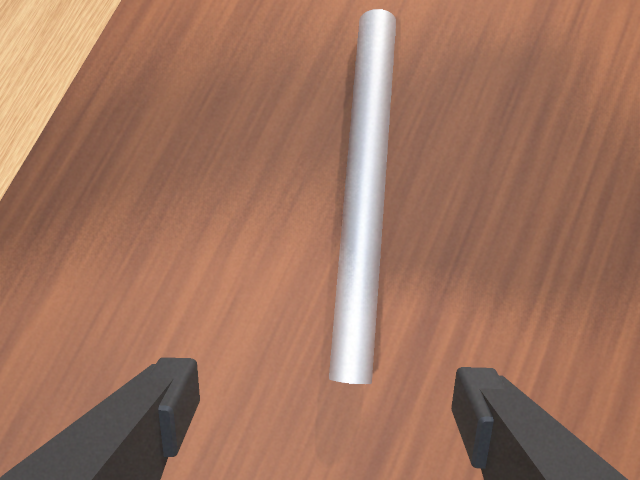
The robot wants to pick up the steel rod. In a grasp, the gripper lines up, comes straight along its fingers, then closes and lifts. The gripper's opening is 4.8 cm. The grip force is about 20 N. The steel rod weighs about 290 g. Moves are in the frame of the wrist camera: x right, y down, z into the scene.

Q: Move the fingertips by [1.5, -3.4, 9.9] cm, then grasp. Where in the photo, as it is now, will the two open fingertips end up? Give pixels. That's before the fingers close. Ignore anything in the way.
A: [301, 223] and [419, 226]

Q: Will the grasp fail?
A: Yes

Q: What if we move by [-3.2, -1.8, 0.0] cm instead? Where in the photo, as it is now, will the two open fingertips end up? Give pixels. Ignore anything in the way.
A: [30, 284] and [281, 291]

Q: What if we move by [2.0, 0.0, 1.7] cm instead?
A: [308, 357] and [520, 363]
